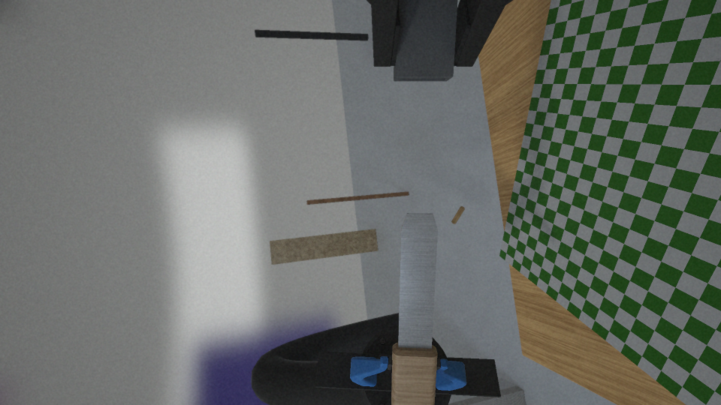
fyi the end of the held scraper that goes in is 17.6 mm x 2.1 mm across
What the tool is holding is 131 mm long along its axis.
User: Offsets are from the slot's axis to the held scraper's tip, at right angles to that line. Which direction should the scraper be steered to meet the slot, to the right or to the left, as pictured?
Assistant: It should be steered to the left.

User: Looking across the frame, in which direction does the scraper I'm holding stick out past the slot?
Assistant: To the right.
